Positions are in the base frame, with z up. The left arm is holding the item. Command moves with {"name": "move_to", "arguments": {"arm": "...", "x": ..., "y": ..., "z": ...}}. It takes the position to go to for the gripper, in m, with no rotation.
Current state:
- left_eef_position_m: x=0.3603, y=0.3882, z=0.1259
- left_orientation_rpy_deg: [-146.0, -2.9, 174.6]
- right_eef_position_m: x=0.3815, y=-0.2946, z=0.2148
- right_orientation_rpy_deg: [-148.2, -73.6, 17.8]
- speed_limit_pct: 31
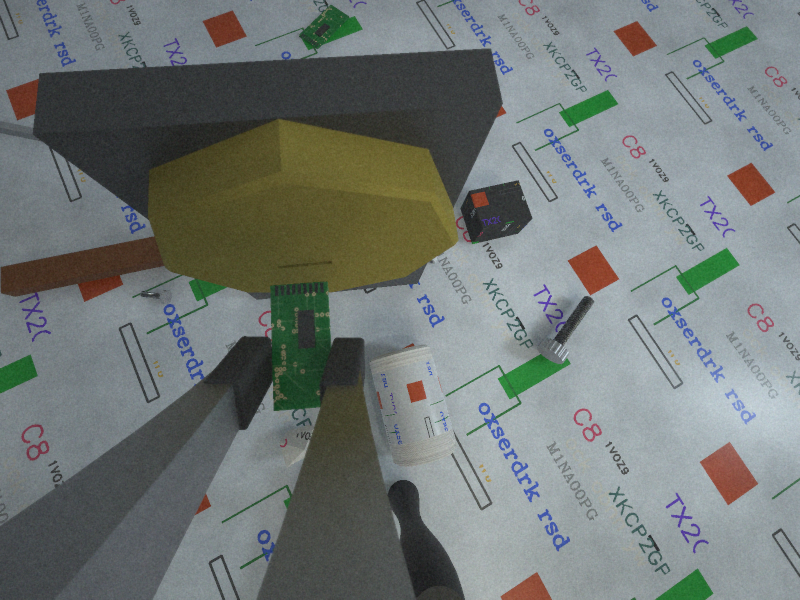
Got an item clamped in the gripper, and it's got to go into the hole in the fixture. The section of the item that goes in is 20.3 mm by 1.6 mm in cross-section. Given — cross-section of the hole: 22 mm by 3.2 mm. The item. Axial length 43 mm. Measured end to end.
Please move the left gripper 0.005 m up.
{"name": "move_to", "arguments": {"arm": "left", "x": 0.3603, "y": 0.3882, "z": 0.1309}}
